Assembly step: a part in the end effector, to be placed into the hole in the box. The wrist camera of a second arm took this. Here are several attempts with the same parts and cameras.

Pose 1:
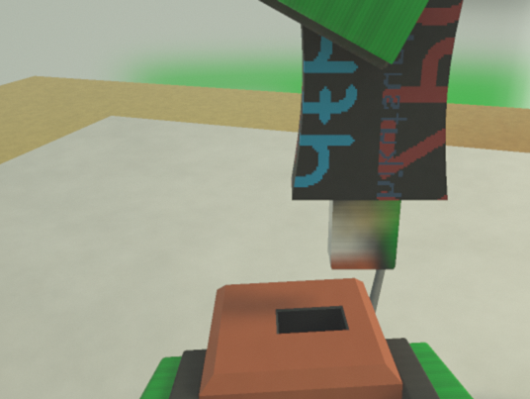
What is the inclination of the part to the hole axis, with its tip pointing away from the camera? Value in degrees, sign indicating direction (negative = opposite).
0
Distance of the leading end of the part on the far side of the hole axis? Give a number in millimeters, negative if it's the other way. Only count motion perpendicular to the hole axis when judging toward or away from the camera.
+5.3
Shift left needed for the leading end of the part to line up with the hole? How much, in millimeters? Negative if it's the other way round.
+9.9
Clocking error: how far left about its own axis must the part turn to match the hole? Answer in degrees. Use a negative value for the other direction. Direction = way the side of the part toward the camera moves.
-2
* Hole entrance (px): [311, 319]

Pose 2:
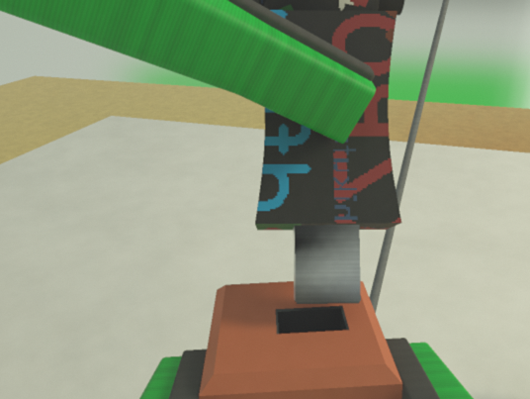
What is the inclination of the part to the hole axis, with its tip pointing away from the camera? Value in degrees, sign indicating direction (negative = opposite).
-27
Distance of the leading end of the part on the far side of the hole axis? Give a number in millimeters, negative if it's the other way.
+0.8
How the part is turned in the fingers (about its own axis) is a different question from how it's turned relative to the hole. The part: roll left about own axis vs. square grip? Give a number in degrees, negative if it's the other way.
+1
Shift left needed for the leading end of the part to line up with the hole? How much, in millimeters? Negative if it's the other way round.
+3.1
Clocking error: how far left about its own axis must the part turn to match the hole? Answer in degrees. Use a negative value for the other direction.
-1
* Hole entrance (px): [311, 319]

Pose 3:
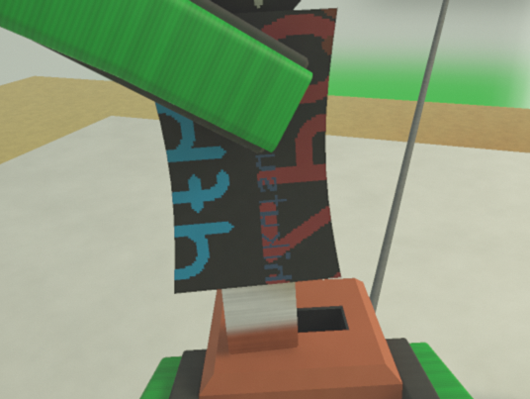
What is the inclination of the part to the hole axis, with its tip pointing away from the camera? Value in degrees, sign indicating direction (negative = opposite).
+1
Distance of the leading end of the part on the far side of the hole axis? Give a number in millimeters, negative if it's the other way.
-6.9
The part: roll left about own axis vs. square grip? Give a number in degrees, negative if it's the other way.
+5
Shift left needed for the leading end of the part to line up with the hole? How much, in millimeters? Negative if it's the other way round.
-9.5
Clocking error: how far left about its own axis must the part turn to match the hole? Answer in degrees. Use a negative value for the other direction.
+3
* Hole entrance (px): [311, 319]

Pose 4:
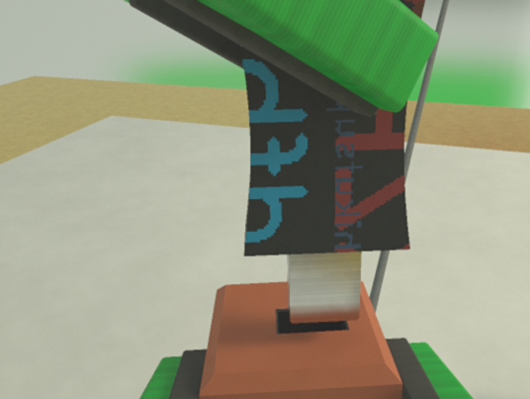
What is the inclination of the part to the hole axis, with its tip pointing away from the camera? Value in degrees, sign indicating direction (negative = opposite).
0
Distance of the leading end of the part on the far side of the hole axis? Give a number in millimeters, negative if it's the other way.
-4.8
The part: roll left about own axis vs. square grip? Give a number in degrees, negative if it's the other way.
+20
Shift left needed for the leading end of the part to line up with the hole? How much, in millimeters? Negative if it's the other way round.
+2.2
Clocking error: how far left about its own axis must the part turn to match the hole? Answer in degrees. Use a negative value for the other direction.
+1
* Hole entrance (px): [311, 319]

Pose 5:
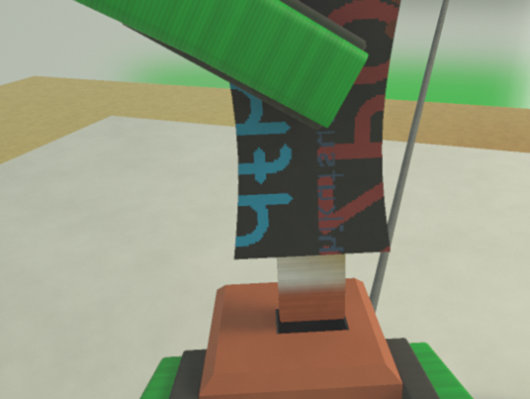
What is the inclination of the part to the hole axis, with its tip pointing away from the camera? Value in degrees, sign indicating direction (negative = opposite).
0
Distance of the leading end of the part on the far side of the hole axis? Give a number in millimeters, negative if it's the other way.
0.0
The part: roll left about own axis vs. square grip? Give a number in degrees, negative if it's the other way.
0
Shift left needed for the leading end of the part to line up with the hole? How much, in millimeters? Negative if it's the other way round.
0.0
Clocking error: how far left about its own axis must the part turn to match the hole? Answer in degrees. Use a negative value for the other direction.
0
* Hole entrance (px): [311, 319]

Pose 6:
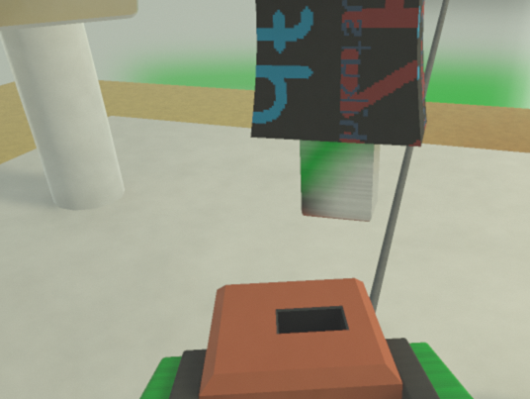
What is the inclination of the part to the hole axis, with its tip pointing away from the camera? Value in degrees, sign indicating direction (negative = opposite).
+5
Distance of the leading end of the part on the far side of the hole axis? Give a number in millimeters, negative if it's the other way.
+0.6
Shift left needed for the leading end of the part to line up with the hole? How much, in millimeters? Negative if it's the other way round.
+5.8
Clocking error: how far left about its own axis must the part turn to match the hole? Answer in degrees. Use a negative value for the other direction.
-19
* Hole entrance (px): [311, 319]
